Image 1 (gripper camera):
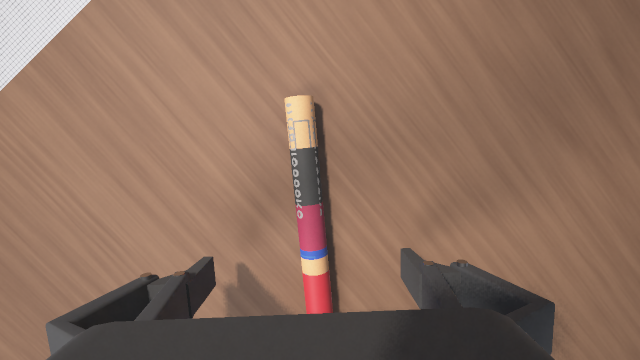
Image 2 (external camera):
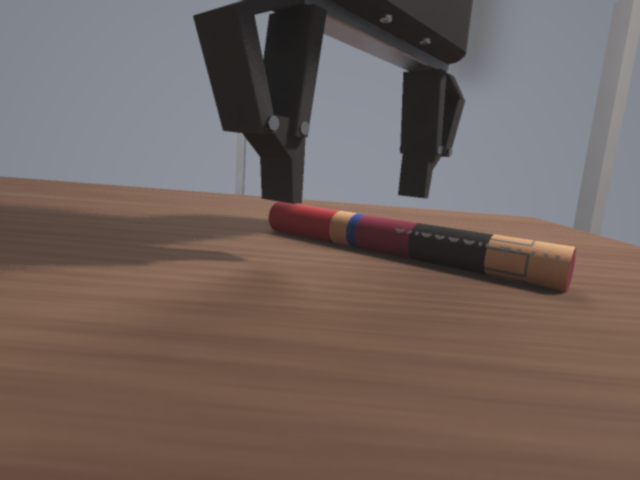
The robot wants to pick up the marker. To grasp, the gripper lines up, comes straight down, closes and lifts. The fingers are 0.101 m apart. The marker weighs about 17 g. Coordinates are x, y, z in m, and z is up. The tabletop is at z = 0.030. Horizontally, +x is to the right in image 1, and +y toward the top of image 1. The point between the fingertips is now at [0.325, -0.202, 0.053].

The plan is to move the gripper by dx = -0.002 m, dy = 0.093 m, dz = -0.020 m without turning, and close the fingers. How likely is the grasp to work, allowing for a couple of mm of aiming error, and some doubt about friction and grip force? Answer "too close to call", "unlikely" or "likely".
likely

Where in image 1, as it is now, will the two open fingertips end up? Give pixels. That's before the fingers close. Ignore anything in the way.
[216, 99] and [394, 91]
